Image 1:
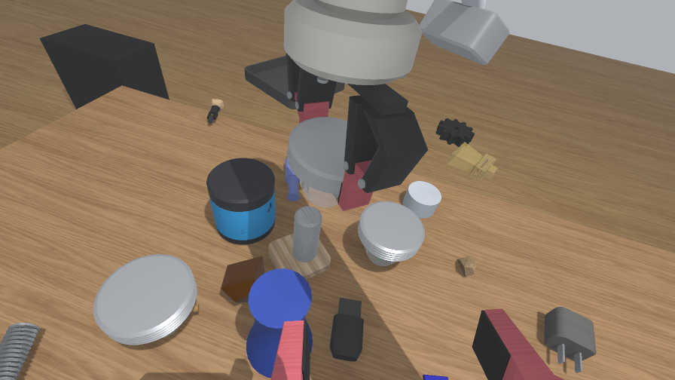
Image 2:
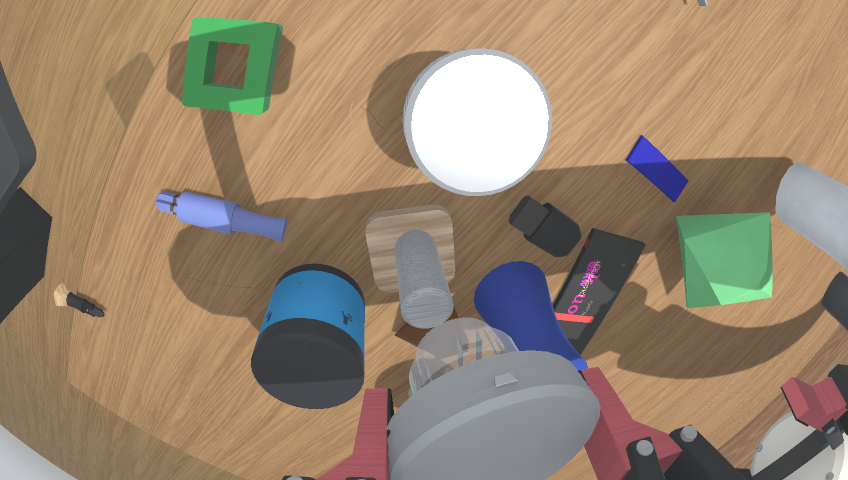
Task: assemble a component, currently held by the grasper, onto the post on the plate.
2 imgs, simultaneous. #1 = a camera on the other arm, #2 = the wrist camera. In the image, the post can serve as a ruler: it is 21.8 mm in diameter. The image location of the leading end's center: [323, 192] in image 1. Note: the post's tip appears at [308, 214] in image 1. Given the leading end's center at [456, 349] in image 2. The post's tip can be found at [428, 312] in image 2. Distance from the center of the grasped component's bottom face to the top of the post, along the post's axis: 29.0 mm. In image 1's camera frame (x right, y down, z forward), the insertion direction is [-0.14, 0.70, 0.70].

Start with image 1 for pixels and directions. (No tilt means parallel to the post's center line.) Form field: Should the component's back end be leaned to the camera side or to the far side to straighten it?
The back end should be leaned 3° to the far side.

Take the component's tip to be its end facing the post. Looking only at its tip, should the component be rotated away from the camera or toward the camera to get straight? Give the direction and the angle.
Toward the camera, 3°

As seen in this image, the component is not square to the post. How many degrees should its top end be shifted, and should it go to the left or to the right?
5 degrees, to the left

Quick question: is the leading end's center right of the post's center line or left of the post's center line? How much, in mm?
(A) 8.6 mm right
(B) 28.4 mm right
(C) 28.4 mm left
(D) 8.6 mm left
A

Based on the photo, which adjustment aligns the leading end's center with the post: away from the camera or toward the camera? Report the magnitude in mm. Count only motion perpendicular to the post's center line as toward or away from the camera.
Away, 2.0 mm

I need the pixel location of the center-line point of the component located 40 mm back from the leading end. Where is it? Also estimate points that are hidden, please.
[334, 151]

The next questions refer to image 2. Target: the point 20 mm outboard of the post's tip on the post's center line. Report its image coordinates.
[434, 346]

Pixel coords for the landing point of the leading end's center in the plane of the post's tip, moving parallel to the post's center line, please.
[442, 298]

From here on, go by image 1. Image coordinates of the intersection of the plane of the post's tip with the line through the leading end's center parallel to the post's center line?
[319, 218]
